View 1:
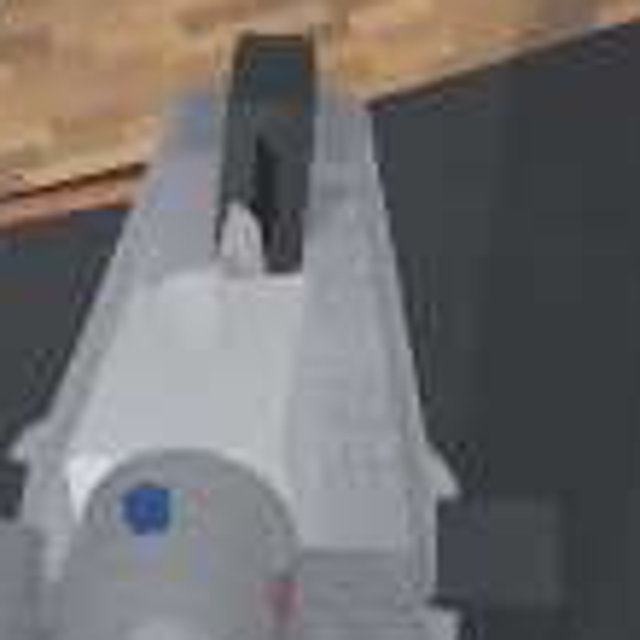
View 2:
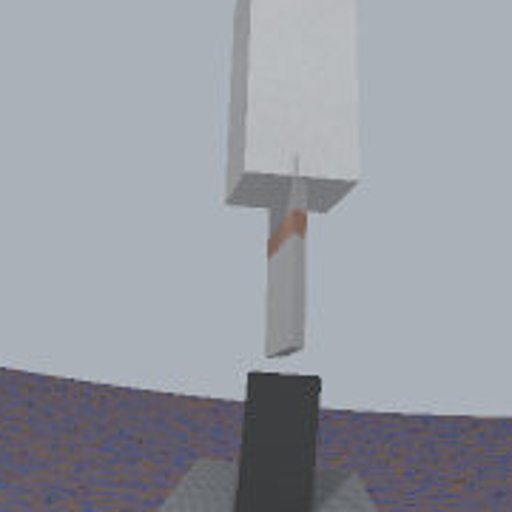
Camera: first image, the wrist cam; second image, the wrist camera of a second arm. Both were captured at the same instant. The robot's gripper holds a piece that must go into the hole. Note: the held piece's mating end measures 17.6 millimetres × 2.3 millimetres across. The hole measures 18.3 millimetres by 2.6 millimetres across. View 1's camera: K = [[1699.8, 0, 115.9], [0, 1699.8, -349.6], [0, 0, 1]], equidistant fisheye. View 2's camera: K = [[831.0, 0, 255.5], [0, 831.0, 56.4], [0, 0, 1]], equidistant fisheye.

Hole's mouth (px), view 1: (262, 212)
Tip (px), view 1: (255, 271)
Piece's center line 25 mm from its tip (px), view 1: (231, 369)
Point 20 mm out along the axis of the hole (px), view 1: (256, 282)
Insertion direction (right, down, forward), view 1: [0.11, -0.02, 0.99]
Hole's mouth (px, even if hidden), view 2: (284, 380)
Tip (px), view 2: (285, 352)
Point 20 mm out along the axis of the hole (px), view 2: (294, 247)
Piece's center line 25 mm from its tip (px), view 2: (289, 182)
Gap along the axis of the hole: 3.5 mm
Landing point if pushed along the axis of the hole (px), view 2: (283, 377)
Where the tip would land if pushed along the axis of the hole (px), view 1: (256, 259)

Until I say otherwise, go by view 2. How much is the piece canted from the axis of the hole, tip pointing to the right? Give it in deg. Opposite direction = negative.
3

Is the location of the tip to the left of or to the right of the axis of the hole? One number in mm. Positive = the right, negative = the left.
-0.1

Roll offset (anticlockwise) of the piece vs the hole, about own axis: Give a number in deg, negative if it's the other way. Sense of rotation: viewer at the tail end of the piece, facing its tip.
12

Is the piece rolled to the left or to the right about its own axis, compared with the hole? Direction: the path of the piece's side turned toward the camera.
Right

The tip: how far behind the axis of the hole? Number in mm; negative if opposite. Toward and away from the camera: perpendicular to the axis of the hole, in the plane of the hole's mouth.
-5.7

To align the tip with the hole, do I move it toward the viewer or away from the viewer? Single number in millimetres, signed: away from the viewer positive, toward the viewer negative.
5.7

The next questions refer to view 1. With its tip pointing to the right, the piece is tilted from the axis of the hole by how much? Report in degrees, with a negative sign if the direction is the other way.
3

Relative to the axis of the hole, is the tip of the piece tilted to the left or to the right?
Right
